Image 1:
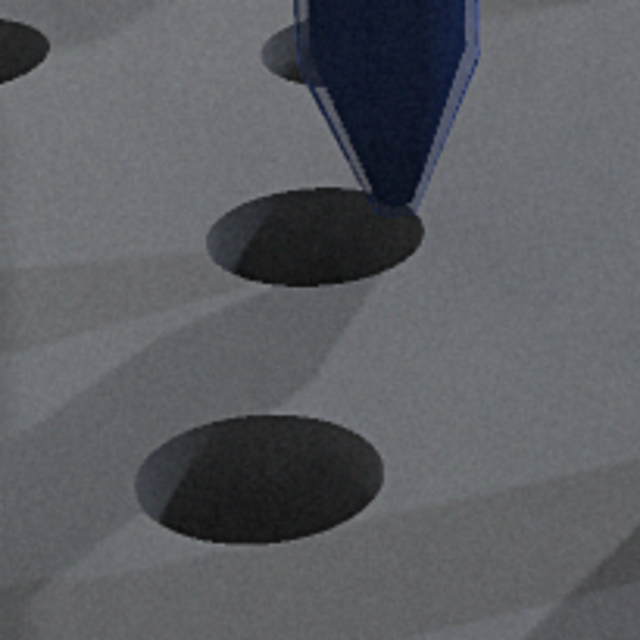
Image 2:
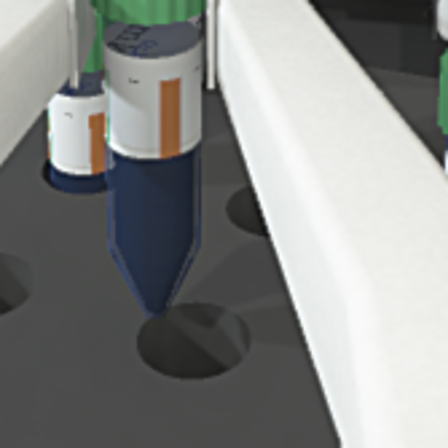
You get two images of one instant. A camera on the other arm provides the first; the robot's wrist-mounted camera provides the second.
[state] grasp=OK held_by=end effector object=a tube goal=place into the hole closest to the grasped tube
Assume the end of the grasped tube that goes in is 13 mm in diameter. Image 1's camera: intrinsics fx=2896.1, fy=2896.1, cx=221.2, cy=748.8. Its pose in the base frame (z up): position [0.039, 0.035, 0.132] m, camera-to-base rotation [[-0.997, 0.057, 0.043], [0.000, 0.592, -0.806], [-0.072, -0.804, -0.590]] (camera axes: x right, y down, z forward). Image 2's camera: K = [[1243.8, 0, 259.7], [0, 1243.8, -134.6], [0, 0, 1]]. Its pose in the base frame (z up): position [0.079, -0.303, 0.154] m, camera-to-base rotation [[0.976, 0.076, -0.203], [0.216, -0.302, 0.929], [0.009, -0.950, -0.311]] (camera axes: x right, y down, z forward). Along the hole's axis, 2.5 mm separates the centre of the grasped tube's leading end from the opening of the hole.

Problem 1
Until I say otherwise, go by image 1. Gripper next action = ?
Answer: Shift the tube 6 mm to the left and 1 mm further from the camera. Then slide it straight in.

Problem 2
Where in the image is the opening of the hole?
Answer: (314, 235)

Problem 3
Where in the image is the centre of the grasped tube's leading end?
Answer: (395, 208)

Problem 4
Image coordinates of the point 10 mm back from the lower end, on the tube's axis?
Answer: (389, 80)

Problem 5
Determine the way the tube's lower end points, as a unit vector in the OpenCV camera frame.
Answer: [0.08, 0.80, 0.59]

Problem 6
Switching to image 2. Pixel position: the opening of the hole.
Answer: (194, 339)

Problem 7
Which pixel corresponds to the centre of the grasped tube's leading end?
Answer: (155, 312)

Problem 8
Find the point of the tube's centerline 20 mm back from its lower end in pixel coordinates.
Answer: (154, 190)

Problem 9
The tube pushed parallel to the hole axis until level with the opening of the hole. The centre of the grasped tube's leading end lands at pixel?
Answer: (155, 326)

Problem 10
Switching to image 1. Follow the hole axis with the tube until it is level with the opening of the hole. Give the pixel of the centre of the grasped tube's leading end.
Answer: (396, 239)

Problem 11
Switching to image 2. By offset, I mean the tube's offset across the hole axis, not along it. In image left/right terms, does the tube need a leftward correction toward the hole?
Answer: No

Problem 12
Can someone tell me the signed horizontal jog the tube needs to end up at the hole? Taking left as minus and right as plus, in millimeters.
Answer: +5 mm
